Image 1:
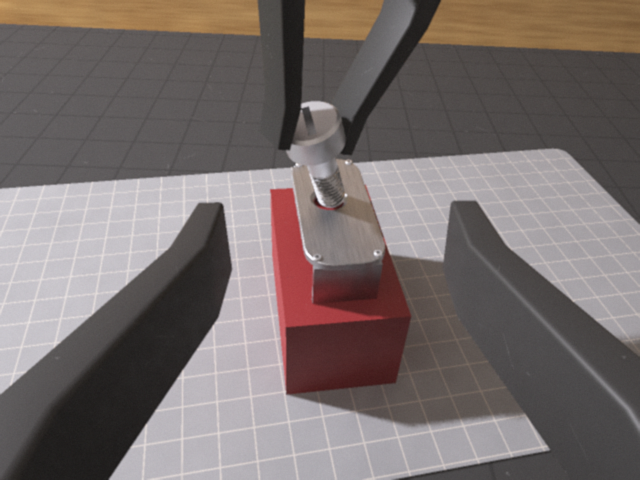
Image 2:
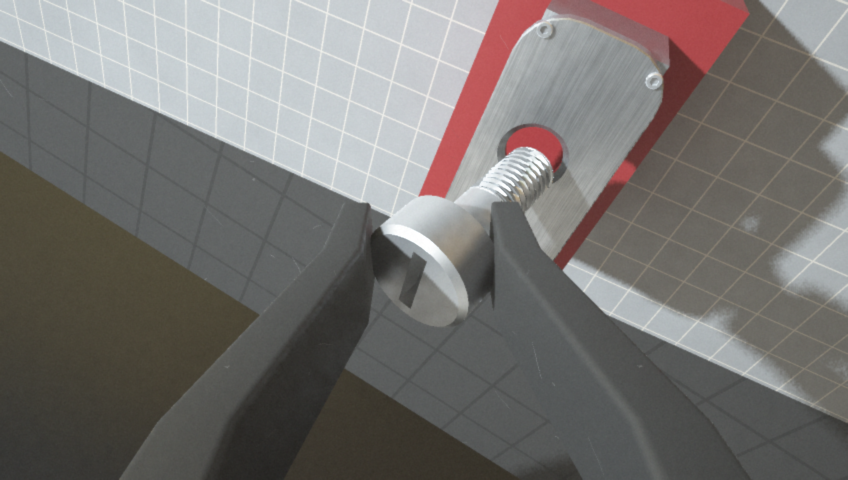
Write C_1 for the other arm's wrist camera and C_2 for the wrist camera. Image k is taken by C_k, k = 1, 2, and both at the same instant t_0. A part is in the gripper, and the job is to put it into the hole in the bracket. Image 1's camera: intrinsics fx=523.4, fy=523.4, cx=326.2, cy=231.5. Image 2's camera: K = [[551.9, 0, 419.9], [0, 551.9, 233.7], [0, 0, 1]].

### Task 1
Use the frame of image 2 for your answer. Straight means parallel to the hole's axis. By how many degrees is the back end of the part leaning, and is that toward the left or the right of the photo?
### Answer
17°, toward the left.
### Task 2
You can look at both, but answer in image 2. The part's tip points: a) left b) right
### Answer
b
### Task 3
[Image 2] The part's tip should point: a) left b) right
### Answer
a
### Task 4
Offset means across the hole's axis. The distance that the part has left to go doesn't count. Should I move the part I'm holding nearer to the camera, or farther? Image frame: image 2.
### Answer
I should move it nearer.
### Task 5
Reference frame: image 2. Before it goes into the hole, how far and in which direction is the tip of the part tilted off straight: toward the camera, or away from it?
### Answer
8° toward the camera
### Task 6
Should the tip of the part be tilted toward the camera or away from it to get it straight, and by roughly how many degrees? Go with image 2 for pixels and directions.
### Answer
Away from the camera, 8°
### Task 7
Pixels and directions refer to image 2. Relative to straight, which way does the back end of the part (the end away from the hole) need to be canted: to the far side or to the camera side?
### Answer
Camera side
